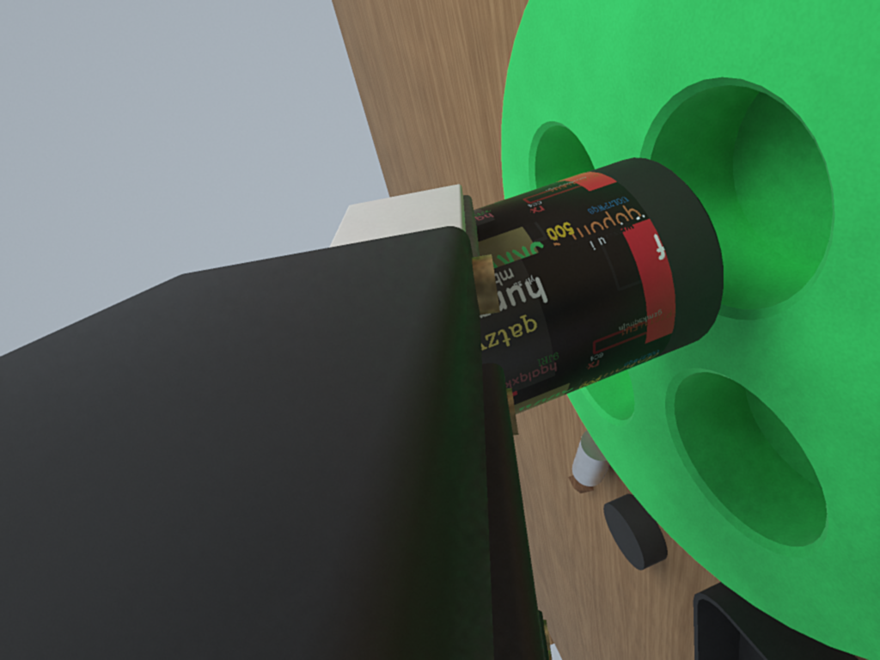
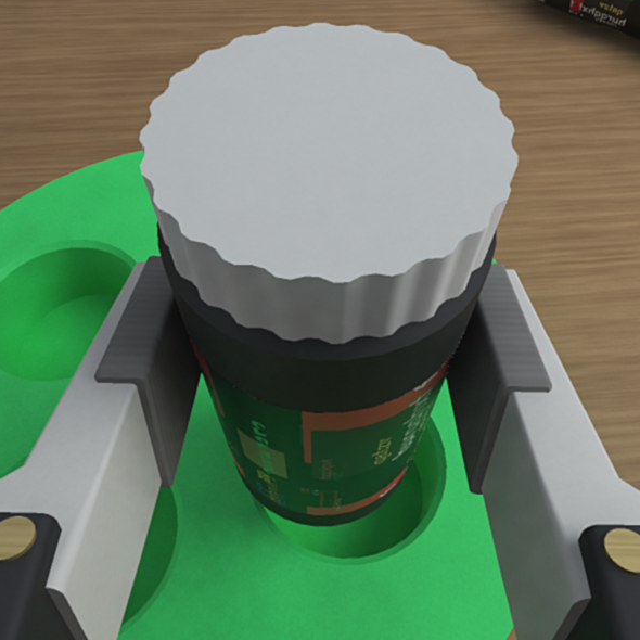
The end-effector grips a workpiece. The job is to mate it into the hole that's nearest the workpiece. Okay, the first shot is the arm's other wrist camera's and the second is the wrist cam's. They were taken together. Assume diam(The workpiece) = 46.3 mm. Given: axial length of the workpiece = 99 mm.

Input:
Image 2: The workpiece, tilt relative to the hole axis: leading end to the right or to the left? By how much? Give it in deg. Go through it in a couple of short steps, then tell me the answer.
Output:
Leading end at [322, 436]
50 mm back along its center line: [324, 339]
If it were straight, that would be at [324, 339]
The difference has a component of 0.0 px to the left
At about 5.33 px/mm, that's 0.0 / 5.33 = 0.0 mm
Its back end leans asin(0.0 / 50) = 0° that way
=> 0 degrees
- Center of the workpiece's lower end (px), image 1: [653, 253]
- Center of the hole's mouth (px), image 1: [713, 208]
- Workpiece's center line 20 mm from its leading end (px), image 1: [579, 280]
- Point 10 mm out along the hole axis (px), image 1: [676, 221]
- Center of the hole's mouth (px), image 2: [346, 458]
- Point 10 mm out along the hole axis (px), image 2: [348, 446]
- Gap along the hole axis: 14.9 mm
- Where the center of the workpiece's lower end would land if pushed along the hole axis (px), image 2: [322, 455]
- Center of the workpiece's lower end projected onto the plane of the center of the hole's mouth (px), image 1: [706, 233]
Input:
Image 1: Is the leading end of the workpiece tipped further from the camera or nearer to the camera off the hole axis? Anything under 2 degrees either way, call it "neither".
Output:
neither
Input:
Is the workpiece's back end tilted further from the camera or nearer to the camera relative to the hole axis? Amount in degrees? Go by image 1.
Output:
0 degrees
